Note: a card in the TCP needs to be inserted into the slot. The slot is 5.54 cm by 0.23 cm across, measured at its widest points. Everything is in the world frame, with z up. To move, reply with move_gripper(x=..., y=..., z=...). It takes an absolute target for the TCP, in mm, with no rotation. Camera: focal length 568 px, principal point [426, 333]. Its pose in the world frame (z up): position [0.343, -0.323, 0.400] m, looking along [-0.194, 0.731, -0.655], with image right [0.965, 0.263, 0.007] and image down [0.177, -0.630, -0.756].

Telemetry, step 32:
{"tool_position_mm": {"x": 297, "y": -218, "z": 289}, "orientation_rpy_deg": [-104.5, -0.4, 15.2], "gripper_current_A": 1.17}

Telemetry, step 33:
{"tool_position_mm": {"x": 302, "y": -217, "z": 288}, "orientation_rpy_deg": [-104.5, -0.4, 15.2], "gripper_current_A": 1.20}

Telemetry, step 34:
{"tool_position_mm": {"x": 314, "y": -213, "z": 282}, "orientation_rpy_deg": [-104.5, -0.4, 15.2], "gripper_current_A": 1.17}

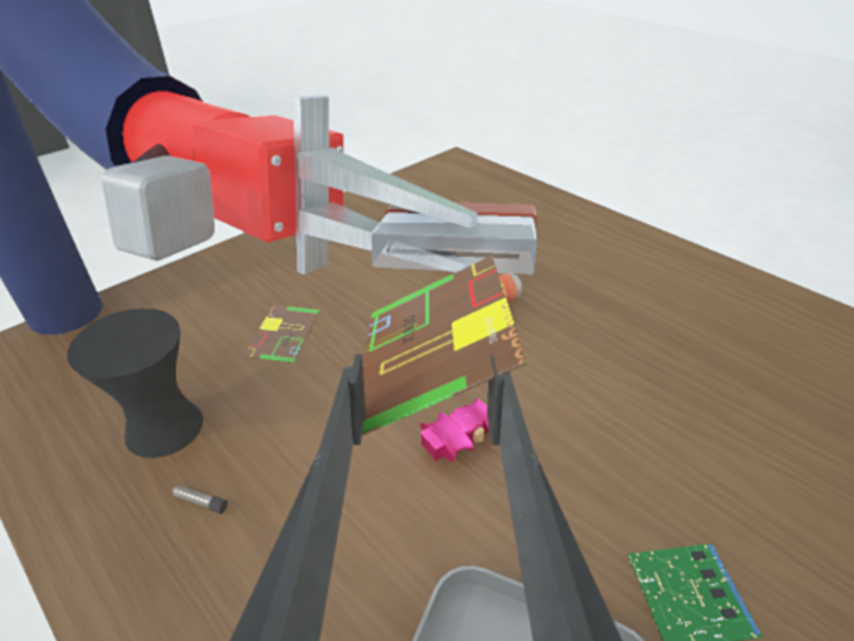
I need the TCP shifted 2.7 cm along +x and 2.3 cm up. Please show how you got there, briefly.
Now at {"x": 314, "y": -213, "z": 282}
Move by {"x": 27, "y": 0, "z": 23}
x: 314 + 27 = 341
y: -213 + 0 = -213
z: 282 + 23 = 305
Answer: move_gripper(x=341, y=-213, z=305)
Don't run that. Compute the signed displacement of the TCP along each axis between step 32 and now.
{"x": 17, "y": 5, "z": -7}
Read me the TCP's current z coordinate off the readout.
282 mm
